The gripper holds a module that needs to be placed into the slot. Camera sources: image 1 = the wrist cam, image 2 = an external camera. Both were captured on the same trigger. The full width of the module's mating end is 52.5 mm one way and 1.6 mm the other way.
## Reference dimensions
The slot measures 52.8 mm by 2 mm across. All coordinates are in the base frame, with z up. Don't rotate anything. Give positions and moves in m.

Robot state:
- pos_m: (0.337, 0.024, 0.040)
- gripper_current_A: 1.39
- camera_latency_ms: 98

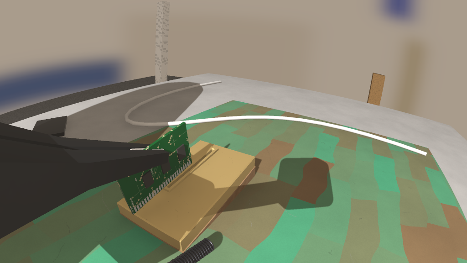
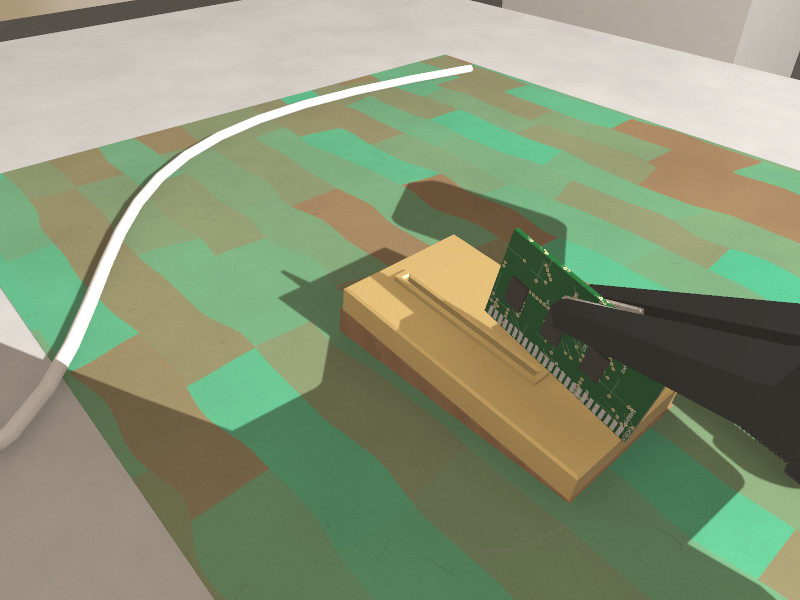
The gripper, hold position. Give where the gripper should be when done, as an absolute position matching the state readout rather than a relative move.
(0.337, 0.024, 0.040)
